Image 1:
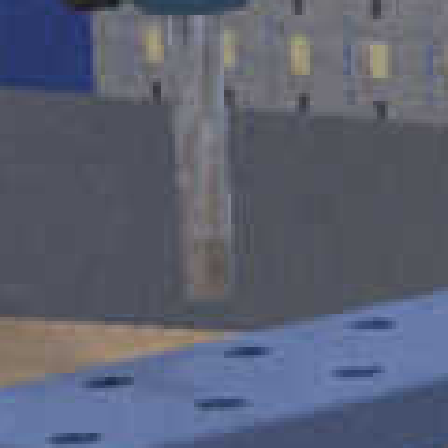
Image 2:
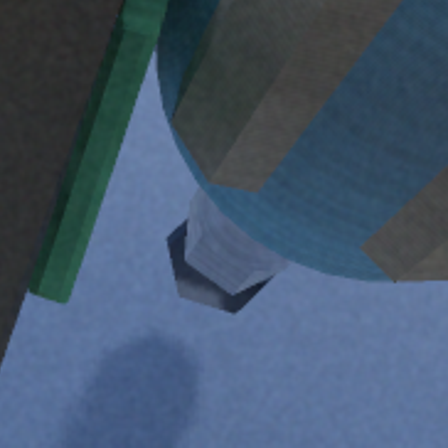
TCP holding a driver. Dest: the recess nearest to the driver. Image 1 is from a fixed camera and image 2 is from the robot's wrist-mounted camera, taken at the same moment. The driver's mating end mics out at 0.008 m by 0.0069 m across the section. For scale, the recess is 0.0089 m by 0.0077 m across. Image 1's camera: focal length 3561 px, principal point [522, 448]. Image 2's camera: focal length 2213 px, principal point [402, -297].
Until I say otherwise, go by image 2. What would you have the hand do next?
Roll the driver 18 degrees counterclockwise, as seen from its back end. Move the driver 1.1 mm right and 1.6 mm up in the image. Then guide it straight in.
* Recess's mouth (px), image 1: [222, 403]
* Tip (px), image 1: [211, 299]
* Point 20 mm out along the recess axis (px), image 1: [214, 277]
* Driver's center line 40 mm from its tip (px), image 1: [195, 42]
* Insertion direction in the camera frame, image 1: [0.04, 0.97, 0.22]
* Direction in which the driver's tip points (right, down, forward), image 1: [0.04, 0.97, 0.24]
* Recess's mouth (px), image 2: [222, 255]
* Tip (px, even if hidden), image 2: [236, 237]
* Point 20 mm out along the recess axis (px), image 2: [259, 204]
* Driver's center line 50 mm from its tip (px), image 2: [385, 45]
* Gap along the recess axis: 16.3 mm
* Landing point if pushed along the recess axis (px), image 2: [207, 276]
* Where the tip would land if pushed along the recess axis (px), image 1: [217, 401]

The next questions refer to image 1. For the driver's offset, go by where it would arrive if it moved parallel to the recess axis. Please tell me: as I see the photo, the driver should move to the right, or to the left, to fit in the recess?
To the right

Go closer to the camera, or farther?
Closer.

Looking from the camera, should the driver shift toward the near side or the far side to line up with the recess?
Near side
